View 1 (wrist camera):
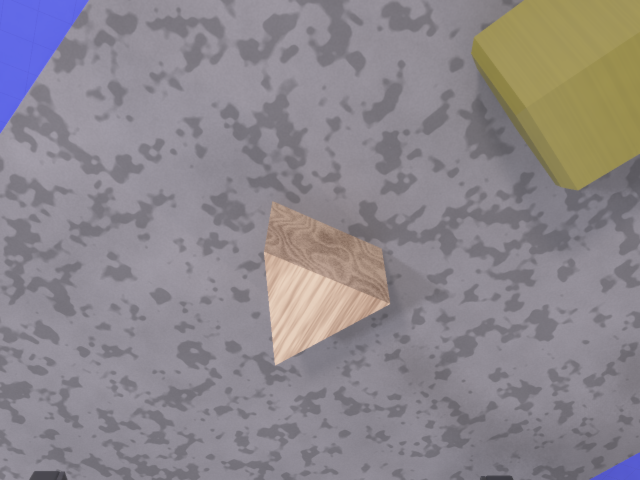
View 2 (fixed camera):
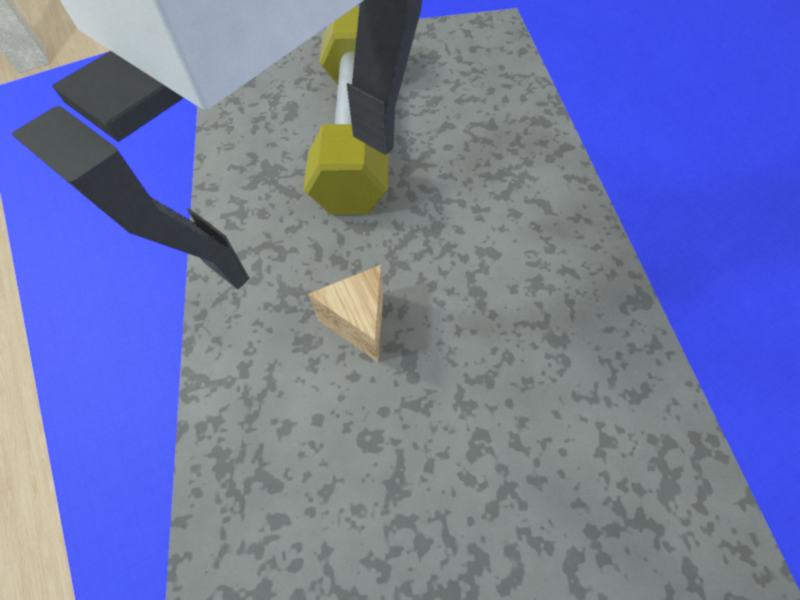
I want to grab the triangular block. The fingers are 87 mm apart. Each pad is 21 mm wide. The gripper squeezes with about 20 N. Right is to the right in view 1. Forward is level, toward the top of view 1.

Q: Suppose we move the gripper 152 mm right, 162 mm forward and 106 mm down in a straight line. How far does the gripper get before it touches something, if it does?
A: About 192 mm
